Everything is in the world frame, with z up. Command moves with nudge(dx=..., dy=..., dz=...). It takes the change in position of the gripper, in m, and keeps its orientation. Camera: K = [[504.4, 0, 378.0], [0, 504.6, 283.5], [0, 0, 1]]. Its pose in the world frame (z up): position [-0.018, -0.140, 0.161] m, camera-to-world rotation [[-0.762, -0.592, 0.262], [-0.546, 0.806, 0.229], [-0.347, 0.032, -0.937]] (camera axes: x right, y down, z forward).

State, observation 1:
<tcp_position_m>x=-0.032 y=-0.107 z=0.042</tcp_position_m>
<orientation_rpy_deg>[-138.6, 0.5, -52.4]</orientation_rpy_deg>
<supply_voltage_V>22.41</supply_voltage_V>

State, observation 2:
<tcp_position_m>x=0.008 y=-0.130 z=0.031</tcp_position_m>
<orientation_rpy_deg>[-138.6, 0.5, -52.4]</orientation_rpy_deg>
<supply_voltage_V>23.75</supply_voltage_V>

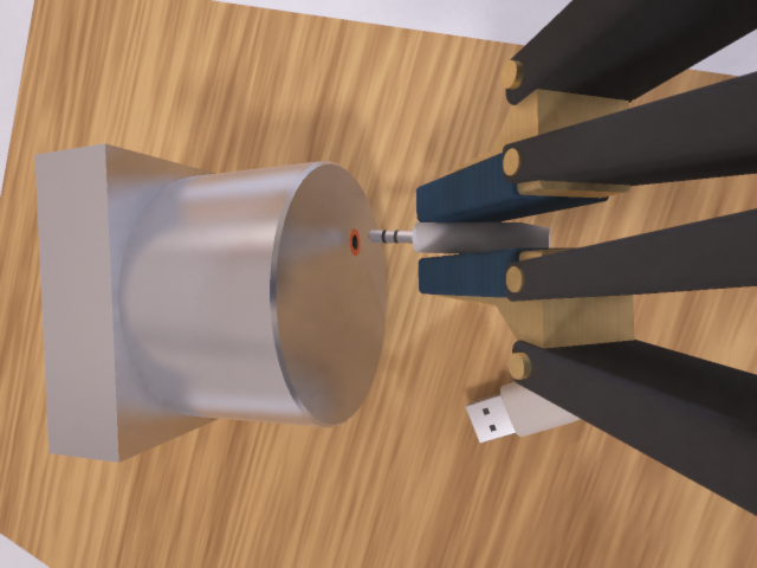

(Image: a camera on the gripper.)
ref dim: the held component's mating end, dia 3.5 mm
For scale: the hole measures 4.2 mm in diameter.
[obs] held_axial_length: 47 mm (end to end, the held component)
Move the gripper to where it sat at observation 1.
nudge(dx=-0.040, dy=0.023, dz=0.011)

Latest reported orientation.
[-138.6, 0.5, -52.4]

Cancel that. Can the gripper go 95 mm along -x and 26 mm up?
nudge(dx=-0.095, dy=0.000, dz=0.026)
